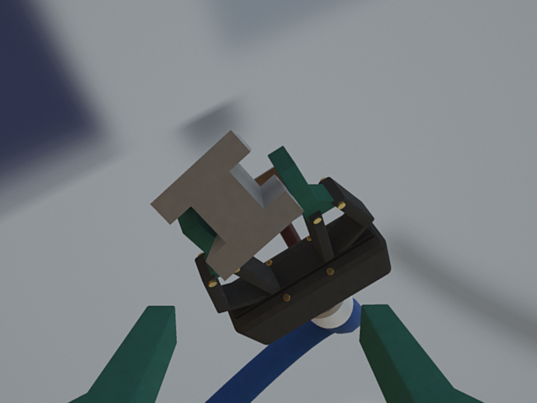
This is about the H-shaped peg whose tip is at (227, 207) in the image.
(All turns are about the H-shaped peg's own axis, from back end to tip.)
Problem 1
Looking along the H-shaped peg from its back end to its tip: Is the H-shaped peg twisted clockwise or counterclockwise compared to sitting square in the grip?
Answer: Clockwise
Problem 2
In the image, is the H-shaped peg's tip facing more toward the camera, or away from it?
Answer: Toward
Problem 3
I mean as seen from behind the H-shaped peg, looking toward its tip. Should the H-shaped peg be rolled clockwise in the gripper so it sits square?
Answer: No
